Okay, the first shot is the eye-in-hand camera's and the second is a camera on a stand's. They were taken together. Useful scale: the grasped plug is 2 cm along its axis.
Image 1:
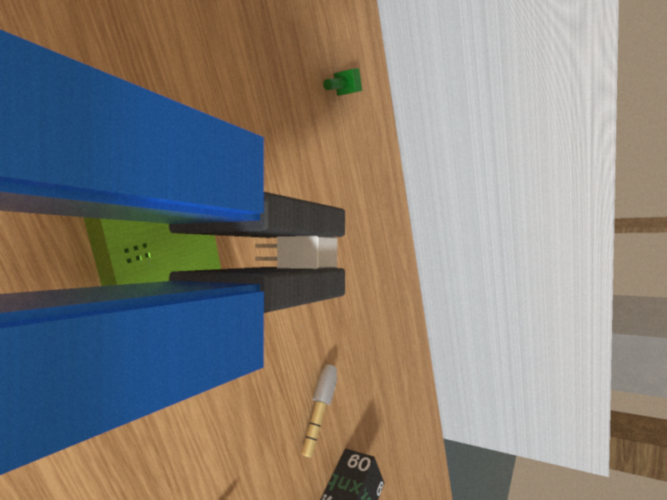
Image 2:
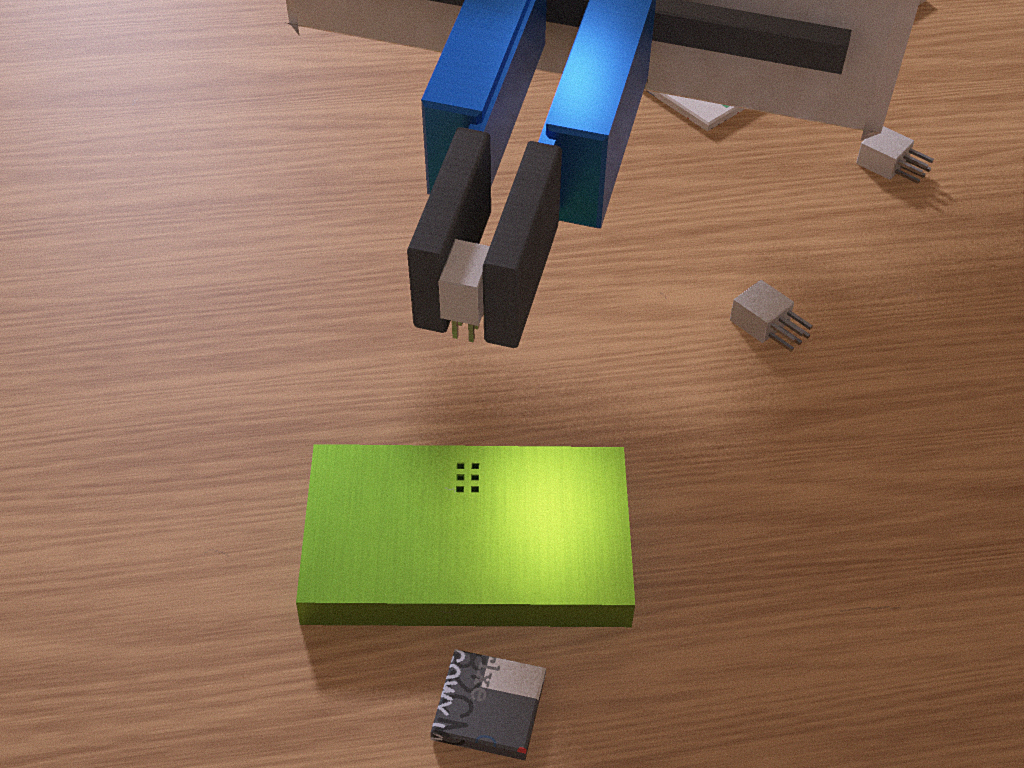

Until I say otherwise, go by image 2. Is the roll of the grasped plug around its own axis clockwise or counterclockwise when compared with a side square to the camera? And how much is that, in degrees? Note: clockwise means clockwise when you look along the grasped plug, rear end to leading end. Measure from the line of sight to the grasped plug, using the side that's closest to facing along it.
18° clockwise
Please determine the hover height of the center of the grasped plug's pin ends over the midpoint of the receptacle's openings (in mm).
54.3
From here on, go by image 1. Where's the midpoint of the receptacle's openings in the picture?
(137,253)
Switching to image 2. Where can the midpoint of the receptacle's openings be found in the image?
(467,477)
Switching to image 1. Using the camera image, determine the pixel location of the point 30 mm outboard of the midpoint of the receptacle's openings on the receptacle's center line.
(198,254)
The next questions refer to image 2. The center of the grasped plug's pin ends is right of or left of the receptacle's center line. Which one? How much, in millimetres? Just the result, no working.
0.3 mm right
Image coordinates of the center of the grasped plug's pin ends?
(468,325)
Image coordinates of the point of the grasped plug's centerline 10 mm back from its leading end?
(467,295)
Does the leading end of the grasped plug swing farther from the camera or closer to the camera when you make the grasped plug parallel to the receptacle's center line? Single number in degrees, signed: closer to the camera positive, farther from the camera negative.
+5
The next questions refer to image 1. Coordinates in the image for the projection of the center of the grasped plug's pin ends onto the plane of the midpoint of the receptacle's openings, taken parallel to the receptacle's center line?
(141,251)
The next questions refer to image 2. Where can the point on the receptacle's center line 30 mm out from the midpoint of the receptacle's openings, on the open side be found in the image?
(467,395)
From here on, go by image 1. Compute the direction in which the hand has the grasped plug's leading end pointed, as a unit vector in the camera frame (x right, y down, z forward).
[-0.90, 0.00, 0.44]
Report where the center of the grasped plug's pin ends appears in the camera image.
(263,252)
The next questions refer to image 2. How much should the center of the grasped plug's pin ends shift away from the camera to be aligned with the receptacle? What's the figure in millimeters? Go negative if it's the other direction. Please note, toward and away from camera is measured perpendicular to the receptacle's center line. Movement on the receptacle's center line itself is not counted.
+1.8
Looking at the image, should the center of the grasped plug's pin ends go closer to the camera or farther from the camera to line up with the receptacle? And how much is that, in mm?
1.8 mm farther
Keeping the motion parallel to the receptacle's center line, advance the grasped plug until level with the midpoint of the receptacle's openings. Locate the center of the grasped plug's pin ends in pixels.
(468,483)
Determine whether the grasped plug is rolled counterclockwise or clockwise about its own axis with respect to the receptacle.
clockwise
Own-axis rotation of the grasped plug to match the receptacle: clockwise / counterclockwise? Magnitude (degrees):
15° counterclockwise
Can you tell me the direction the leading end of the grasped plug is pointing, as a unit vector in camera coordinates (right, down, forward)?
[-0.01, 0.59, 0.81]
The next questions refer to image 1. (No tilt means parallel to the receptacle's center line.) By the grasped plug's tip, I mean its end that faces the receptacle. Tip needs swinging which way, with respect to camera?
Away from the camera.
